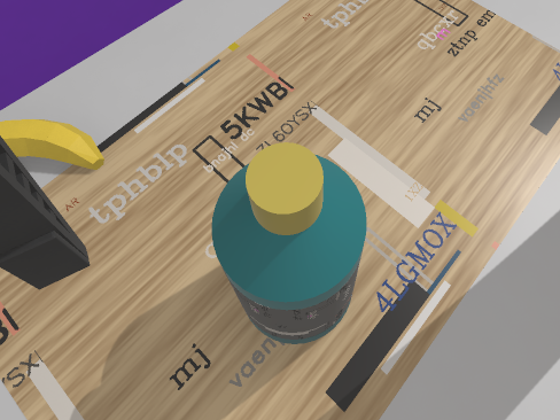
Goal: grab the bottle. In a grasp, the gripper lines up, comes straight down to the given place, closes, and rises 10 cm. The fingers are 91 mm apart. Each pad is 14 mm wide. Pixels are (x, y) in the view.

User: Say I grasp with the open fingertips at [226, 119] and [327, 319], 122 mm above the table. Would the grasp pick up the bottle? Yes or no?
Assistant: Yes
